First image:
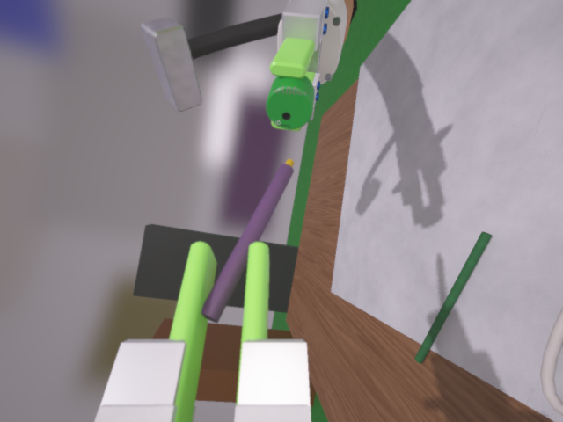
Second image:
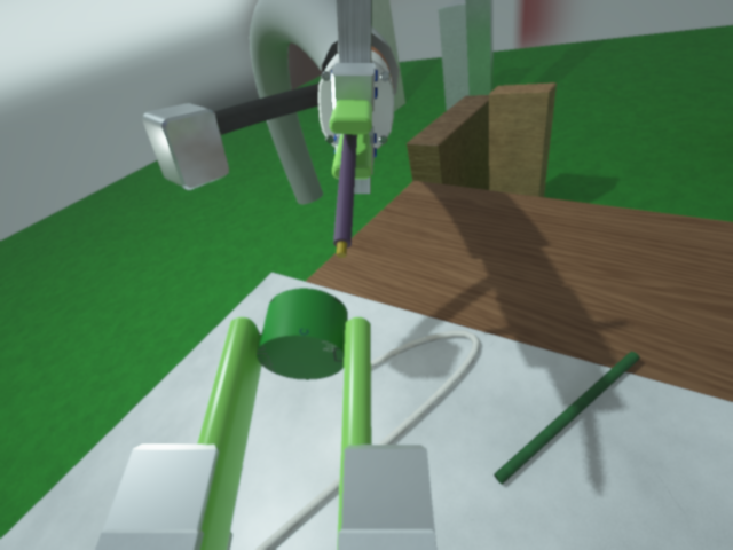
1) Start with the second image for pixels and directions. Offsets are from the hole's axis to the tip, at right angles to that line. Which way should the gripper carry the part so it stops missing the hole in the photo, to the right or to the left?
It should carry it to the left.
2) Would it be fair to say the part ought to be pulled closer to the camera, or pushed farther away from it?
pulled
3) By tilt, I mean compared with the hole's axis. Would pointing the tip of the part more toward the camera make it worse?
No
